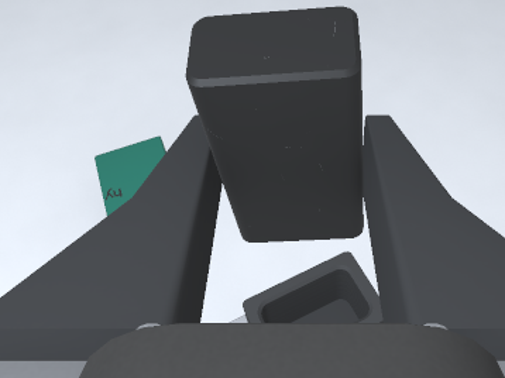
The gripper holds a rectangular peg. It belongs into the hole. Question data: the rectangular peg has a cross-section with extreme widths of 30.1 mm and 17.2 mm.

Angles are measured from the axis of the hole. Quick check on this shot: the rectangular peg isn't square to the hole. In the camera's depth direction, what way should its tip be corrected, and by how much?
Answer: Toward the camera, 3°
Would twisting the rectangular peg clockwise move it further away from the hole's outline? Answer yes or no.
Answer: Yes
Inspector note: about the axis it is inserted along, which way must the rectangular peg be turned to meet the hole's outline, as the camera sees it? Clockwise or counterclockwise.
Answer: counterclockwise
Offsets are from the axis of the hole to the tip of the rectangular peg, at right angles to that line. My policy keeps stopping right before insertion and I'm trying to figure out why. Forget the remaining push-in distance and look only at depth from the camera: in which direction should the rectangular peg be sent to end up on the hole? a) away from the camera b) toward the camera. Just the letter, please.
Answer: b
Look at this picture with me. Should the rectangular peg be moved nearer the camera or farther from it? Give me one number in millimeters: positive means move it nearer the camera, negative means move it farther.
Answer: +4.5 mm
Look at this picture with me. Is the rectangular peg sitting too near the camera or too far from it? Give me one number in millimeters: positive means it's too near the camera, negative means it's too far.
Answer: -4.5 mm
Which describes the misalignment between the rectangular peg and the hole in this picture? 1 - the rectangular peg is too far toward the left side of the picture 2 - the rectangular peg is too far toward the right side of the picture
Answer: 1
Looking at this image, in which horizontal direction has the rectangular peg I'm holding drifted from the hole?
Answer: To the left.
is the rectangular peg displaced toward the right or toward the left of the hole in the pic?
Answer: toward the left
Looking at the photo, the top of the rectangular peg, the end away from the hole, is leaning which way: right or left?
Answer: left
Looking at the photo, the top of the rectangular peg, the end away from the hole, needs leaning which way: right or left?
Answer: right
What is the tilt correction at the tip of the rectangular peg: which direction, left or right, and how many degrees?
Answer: Left, 2°
